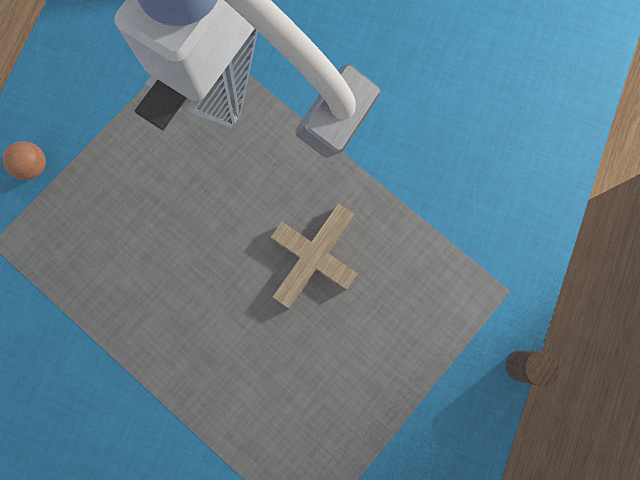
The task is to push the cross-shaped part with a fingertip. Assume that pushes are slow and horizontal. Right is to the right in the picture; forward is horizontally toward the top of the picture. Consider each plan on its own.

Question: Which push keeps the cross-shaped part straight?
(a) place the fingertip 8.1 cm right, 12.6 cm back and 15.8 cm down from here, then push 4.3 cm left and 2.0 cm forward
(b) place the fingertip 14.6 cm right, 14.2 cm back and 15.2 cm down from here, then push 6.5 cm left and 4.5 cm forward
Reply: (b)
